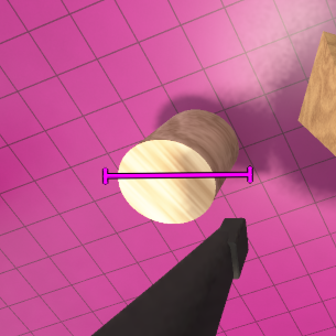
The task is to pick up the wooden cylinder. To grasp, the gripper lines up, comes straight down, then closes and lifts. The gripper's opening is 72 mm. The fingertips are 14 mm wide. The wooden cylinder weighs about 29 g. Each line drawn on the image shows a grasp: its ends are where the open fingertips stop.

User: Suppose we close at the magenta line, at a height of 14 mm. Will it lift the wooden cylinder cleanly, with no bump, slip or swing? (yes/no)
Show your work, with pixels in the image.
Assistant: Open fingertips: (105, 176) and (250, 174)
Way in: clear.
The fingers overlap it by 22 mm from their tips.
Width at the pads: 40 mm
Once gripped, the pads press on it about 10° from head-on.
Weight: about 29 g
Center of mass: (185, 162), 9 mm horizontally from the middle of where it's gripped
The pads can hold that.
Answer: yes
